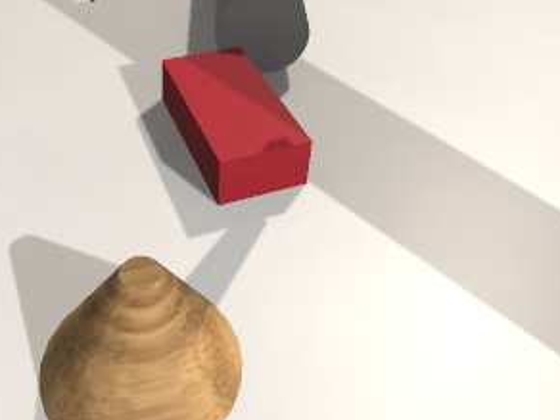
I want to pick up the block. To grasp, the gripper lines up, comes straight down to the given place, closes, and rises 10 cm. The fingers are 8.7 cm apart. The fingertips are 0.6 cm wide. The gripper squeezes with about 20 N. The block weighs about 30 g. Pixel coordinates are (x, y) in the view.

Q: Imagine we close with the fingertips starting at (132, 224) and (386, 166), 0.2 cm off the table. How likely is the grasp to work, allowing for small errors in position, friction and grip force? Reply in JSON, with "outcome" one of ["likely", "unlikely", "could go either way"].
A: {"outcome": "could go either way"}
